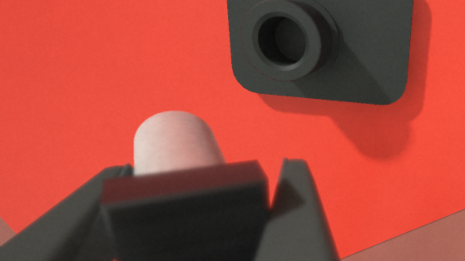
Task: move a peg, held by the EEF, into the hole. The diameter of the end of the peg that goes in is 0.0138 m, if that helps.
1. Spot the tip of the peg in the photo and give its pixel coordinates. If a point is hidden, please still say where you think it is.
(176, 143)
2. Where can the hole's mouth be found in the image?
(280, 41)
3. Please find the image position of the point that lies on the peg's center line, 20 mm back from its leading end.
(187, 188)
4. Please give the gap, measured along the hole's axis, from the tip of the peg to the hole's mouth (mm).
48.3 mm
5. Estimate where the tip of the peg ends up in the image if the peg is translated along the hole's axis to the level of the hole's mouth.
(266, 97)
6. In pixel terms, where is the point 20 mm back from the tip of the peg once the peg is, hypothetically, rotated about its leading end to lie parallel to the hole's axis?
(99, 183)
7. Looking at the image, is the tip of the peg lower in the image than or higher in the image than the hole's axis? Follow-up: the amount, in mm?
lower, 14.0 mm
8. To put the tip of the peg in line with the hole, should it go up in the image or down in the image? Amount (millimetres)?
up, 14.0 mm
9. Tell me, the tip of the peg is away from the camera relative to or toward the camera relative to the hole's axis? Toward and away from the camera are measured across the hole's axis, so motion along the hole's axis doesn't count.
away
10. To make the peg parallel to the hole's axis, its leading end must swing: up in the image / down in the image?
down
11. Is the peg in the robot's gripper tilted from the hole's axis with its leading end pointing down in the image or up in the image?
up
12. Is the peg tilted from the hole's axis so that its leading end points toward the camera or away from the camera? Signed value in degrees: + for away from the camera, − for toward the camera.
30
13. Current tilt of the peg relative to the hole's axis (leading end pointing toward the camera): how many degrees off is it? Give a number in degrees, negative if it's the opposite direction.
-30
